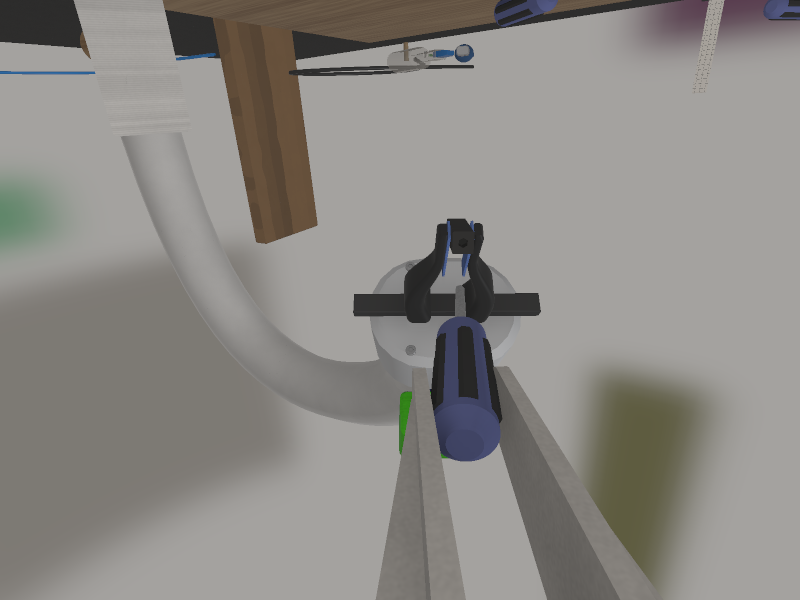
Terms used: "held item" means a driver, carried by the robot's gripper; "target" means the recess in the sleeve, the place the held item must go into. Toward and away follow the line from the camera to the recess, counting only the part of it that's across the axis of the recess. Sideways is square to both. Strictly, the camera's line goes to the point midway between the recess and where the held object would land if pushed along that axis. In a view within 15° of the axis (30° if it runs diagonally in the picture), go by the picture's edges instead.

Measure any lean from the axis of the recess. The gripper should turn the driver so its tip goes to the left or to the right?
So the tip goes to the left.

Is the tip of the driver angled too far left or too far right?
Too far right

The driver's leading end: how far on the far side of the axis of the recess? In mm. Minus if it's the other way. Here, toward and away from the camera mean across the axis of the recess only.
13.3

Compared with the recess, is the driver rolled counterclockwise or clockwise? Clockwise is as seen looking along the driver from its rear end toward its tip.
Clockwise

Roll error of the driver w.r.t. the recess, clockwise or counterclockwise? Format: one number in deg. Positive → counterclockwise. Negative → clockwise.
-12
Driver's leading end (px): [459, 288]
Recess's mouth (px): [463, 242]
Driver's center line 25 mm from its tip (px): [460, 319]
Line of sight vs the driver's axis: 20 deg
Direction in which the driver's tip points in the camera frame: [0.12, -0.37, 0.92]
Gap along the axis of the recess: 3.1 mm
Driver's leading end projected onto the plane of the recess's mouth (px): [458, 285]
